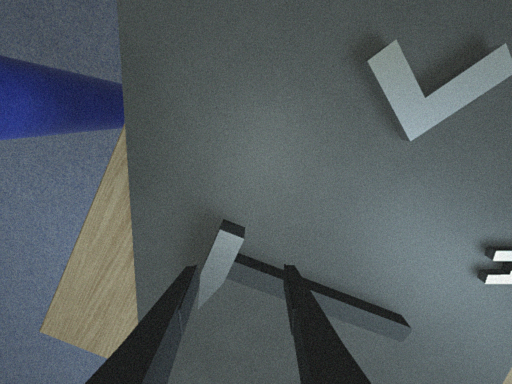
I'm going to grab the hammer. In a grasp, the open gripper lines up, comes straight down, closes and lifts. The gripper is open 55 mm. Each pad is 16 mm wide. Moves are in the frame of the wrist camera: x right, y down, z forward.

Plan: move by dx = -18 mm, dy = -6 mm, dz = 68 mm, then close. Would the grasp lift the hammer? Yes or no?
Yes

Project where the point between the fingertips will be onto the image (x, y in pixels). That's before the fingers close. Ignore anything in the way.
[226, 243]

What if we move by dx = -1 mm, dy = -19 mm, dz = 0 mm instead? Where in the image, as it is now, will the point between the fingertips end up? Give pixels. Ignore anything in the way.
[240, 246]

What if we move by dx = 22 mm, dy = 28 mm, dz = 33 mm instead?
[271, 296]

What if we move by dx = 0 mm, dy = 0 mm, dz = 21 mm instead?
[242, 265]

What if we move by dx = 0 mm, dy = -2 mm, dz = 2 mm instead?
[241, 270]
